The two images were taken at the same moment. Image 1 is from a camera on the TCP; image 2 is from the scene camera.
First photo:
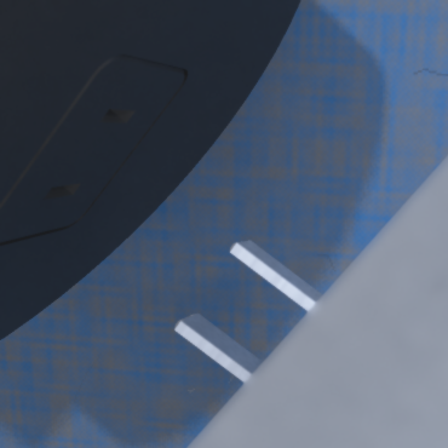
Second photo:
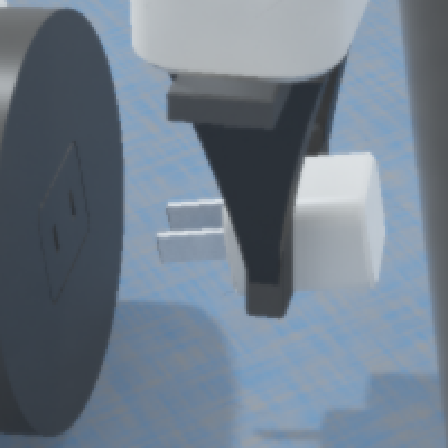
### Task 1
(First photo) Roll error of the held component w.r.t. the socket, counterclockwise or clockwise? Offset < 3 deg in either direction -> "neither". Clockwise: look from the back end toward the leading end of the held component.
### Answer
Clockwise

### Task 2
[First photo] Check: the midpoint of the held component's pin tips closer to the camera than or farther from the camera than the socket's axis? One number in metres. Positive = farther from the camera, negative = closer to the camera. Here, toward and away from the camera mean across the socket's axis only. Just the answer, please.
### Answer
0.001

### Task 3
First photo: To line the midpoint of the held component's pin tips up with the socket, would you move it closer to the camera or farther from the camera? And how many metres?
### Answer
0.001 m closer

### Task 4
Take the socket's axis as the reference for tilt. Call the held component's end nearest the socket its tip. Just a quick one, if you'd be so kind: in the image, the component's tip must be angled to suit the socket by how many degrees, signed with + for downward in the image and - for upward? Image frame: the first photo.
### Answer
-4°

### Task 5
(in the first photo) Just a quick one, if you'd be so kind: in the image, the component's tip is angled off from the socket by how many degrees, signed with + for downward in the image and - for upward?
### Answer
+4°

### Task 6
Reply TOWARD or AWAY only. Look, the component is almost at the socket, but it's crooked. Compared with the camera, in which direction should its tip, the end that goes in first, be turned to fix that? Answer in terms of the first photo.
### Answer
TOWARD
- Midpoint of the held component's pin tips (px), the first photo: (211, 282)
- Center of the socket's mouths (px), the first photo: (90, 154)
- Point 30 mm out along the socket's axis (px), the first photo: (267, 308)
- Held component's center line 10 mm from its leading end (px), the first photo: (271, 327)
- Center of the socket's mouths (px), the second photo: (64, 222)
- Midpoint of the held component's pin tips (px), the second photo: (163, 232)
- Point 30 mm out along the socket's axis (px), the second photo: (202, 227)
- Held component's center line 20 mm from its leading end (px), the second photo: (258, 226)
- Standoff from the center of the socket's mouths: 0.022 m
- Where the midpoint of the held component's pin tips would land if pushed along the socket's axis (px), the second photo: (61, 228)
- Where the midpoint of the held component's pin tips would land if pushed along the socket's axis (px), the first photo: (79, 168)

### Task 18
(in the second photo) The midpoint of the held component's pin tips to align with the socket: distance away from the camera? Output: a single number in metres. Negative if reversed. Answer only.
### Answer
0.002

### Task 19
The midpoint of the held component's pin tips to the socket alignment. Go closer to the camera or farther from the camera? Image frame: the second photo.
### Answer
Farther

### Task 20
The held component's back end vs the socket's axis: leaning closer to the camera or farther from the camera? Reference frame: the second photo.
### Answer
Farther

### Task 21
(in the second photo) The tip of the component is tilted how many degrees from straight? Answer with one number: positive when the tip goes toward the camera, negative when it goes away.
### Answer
+3°
